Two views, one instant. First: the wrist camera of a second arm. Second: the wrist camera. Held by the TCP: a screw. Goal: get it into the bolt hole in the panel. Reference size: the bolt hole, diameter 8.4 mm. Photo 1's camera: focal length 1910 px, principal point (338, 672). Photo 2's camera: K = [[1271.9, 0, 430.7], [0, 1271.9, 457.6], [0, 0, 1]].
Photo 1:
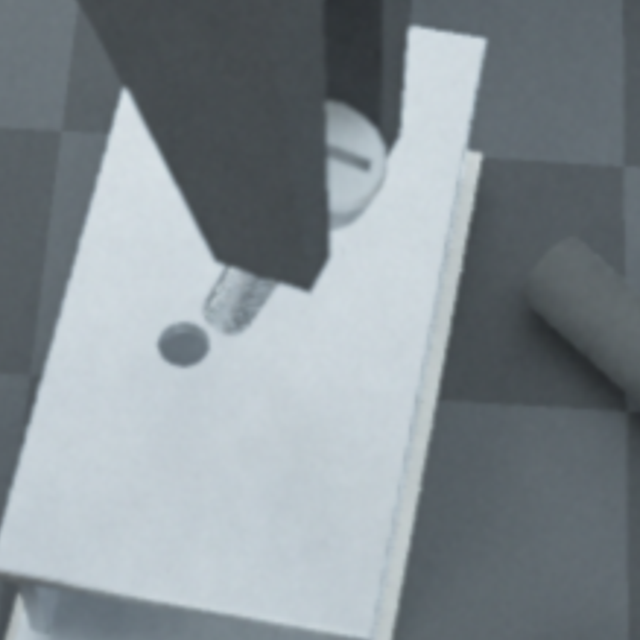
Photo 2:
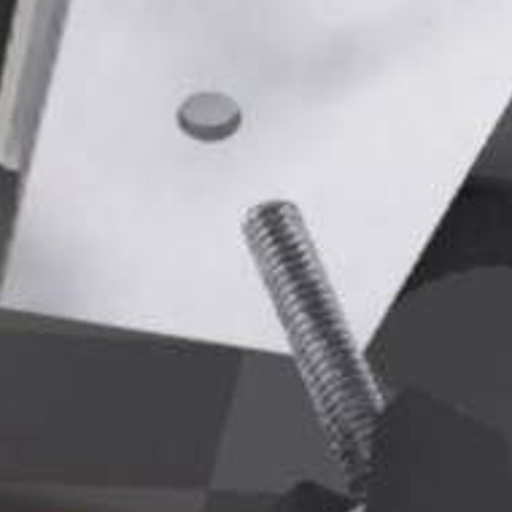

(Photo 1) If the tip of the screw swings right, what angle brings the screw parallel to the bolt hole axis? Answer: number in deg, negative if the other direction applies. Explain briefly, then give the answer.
Tip at (227, 312)
30 mm back along its center line: (286, 221)
If it were straight, that would be at (222, 188)
The difference has a component of 61.8 px right
At about 7.51 px/mm, that's 61.8 / 7.51 = 8.2 mm
Its back end leans asin(8.2 / 30) = 16° that way, so its tip points left
Answer: +16
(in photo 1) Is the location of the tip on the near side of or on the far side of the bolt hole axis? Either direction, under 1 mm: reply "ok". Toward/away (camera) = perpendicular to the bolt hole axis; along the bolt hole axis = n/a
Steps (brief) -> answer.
Photo 1: tip at (227, 312), bolt hole at (183, 344)
Photo 2: tip at (268, 216), bolt hole at (209, 117)
Let g be the gap along the axis, d the offset away from photo 1's camera, and s the offset to the right in photo 1
s ≈ 6.8 mm
In photo 1 it looks 4.2 mm out along the axis: 0.53 g + 0.85 d - 0.02 s = 4.2
In photo 2 it looks 12.3 mm out along the axis: 0.65 g - 0.76 d + 0.06 s = 12.3
Solving: g = 14.0 mm, d = -3.6 mm
Answer: Near side
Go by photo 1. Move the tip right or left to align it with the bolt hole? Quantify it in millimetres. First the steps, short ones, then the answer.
Tip at (227, 312), bolt hole at (183, 344)
Gap along the axis ≈ 14.1 mm
Pushed straight in, it lands at (229, 363)
Its miss has a component of 44.1 px right
Scale that way ≈ 6.47 px/mm
Offset = 44.1 / 6.47 = 6.8 mm
Answer: Left, 6.8 mm
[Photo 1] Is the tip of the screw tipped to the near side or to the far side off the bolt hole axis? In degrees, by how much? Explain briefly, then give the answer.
Tip at (227, 312)
30 mm back along its center line: (286, 221)
If it were straight, that would be at (222, 188)
The difference has a component of 29.3 px to the near side
At about 6.26 px/mm, that's 29.3 / 6.26 = 4.7 mm
Its back end leans asin(4.7 / 30) = 9° that way, so its tip points to the far side
Answer: Far side, 9°
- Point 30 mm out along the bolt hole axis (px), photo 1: (175, 229)
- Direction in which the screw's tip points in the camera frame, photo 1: [-0.32, 0.23, 0.92]
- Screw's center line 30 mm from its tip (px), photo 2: (354, 417)
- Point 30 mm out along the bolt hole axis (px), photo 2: (222, 289)
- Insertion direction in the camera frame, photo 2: [-0.15, -0.82, 0.56]
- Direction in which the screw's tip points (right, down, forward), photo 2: [-0.38, -0.86, 0.34]
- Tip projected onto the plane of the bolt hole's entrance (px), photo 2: (260, 140)
